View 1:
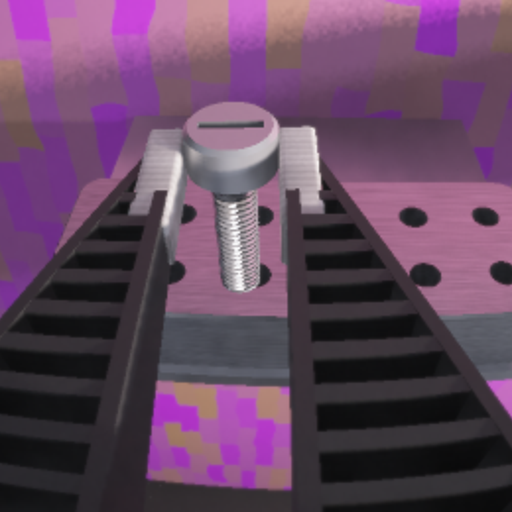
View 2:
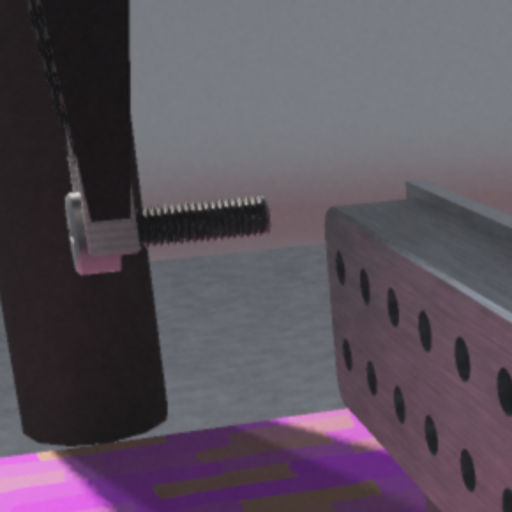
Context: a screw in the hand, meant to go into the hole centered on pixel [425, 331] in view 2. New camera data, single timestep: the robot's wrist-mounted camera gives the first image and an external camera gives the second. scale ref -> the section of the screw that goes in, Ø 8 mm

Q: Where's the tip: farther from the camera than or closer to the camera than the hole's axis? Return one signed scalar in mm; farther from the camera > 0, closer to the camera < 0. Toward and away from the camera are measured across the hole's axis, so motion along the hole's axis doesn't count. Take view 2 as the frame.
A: -6.6
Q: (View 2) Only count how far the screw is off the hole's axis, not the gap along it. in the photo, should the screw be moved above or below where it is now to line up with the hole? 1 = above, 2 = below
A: 2
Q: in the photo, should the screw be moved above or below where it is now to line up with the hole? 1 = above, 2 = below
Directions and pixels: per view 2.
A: 2
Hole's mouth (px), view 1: [254, 274]
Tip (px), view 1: [240, 278]
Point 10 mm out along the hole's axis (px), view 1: [253, 249]
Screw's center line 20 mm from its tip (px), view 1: [235, 204]
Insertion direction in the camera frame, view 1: [0.03, 0.80, 0.60]
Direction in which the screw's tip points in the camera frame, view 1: [0.03, 0.80, 0.60]
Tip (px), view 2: [266, 215]
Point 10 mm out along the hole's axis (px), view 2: [379, 337]
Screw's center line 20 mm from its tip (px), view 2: [162, 225]
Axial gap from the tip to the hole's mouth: 31.2 mm
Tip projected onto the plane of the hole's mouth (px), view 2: [417, 199]
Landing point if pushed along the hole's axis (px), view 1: [246, 361]
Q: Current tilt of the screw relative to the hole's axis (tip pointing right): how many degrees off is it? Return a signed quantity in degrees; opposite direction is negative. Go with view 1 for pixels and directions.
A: 0
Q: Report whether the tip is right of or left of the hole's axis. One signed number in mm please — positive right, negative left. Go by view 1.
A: -3.3
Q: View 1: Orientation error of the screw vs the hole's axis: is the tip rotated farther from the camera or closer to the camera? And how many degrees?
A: 0°
